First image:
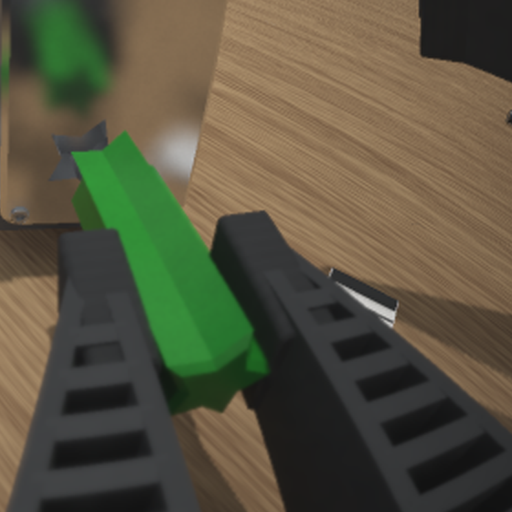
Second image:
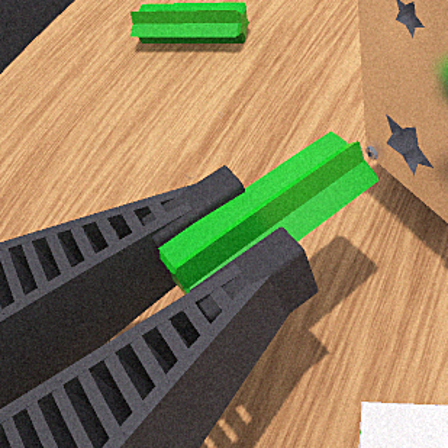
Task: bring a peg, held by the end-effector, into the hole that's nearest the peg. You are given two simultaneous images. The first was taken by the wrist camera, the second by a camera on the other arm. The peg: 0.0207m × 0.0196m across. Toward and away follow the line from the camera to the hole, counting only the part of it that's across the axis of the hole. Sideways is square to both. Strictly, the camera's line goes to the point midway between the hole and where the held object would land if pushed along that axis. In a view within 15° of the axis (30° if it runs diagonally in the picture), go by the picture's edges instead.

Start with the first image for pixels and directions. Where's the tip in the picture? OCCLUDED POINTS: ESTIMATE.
(107, 169)
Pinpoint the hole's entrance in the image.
(86, 157)
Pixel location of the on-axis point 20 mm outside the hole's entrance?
(102, 203)
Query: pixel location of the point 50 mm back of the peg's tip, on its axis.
(192, 331)
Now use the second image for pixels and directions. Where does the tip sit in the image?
(356, 159)
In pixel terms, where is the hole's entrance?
(406, 145)
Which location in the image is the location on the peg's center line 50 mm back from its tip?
(214, 260)
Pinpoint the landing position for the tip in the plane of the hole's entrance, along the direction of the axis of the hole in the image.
(406, 125)
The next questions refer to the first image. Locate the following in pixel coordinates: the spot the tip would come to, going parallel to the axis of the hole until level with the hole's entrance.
(90, 126)
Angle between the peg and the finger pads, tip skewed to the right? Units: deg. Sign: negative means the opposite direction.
-3
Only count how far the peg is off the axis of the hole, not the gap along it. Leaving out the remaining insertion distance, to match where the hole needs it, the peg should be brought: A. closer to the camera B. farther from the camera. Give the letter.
B
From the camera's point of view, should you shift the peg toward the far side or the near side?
The far side
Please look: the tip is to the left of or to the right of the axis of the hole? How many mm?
right, 3.8 mm
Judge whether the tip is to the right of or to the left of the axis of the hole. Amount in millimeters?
right, 3.8 mm
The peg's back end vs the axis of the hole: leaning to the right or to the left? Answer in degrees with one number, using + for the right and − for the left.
+4
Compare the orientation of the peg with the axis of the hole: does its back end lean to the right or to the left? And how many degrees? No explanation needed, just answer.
right, 4°
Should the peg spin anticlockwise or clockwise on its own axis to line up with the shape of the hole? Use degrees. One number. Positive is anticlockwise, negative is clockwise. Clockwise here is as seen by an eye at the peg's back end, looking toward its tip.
-5
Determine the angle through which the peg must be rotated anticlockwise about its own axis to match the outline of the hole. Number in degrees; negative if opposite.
-5
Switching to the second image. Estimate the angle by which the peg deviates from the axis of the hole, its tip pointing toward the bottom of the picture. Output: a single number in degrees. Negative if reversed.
-1
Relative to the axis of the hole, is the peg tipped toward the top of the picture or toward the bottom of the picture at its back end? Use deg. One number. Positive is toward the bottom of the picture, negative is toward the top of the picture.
+1
